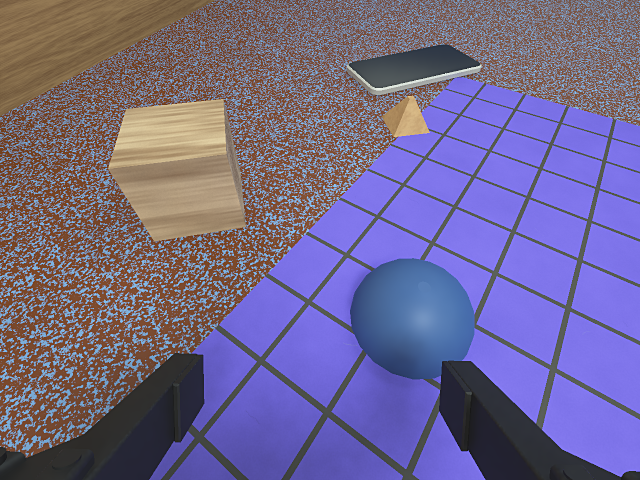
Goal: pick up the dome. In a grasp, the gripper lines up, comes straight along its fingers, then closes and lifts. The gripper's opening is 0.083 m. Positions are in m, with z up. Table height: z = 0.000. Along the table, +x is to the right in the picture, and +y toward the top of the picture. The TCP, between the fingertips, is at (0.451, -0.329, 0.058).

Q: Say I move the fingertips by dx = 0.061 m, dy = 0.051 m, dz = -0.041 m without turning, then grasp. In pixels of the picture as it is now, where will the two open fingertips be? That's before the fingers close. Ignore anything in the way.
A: (356, 303) and (508, 306)

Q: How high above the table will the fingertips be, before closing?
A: 0.017 m

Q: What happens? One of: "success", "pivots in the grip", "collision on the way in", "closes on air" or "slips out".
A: success

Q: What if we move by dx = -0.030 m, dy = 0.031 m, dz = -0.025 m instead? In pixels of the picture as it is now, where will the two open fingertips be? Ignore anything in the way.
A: (169, 325) and (344, 329)

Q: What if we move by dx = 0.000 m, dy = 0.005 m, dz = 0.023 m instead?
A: (187, 341) and (458, 349)

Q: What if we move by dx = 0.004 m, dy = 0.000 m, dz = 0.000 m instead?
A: (216, 378) and (451, 385)

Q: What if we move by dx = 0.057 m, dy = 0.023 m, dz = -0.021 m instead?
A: (354, 339) and (541, 344)

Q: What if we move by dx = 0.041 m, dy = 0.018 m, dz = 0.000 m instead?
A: (319, 331) and (535, 336)

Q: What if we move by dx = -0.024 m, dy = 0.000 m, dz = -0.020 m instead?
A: (158, 393) and (365, 399)
